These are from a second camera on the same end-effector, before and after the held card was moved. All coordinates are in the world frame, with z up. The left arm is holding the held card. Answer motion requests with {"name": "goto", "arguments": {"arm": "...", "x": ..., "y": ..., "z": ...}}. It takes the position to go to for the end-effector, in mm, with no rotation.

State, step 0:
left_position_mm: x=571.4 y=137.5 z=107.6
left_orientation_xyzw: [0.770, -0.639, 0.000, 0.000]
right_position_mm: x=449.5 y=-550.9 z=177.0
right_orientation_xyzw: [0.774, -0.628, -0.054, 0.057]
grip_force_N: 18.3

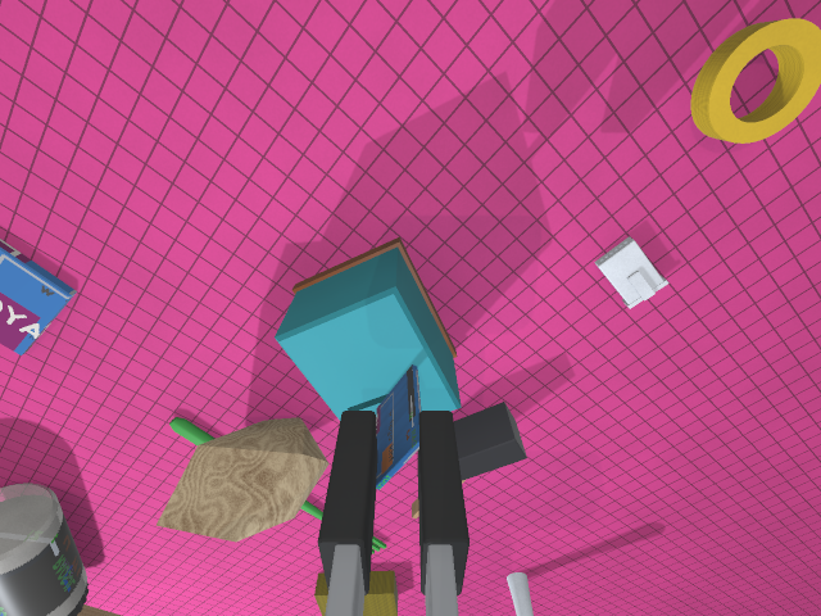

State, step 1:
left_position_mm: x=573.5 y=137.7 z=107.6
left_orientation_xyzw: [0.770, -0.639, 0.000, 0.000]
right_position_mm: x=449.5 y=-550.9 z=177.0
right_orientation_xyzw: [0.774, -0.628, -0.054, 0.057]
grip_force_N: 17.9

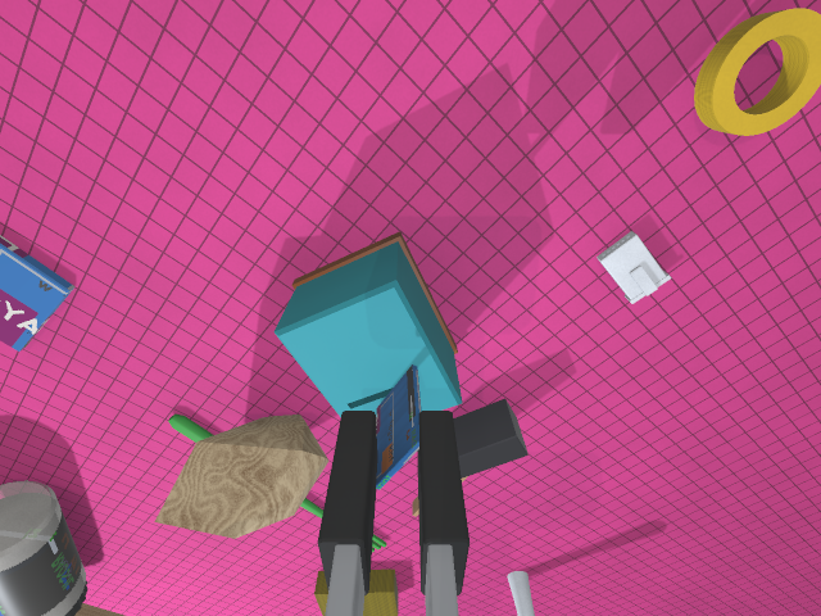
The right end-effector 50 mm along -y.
{"name": "goto", "arguments": {"arm": "right", "x": 449.5, "y": -600.9, "z": 177.0}}
